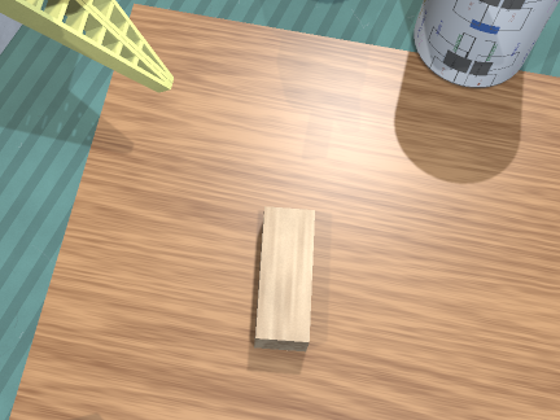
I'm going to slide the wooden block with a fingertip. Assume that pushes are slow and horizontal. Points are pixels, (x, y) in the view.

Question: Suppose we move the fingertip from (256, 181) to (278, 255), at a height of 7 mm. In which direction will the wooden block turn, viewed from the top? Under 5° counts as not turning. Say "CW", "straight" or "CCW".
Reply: straight
